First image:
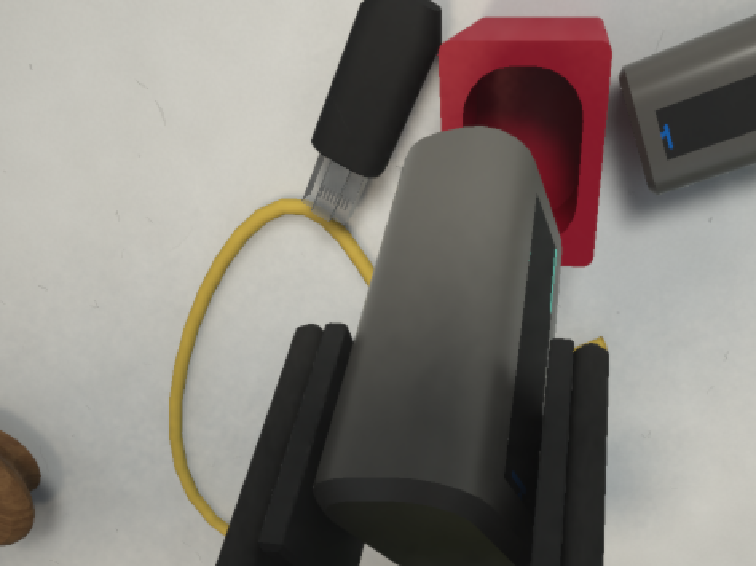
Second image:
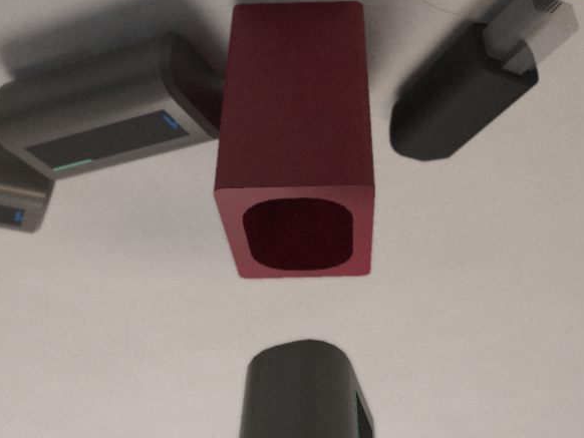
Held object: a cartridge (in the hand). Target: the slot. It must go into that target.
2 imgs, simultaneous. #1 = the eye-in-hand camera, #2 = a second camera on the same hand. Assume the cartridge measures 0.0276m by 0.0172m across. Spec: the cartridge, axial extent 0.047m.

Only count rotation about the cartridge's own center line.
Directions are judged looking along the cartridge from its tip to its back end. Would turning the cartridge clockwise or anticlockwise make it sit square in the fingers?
anticlockwise
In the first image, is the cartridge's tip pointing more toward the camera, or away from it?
away
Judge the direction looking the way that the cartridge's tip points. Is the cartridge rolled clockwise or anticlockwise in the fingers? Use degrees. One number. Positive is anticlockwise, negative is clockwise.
15
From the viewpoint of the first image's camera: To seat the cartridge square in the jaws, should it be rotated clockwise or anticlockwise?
clockwise
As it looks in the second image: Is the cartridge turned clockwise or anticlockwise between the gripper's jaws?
anticlockwise
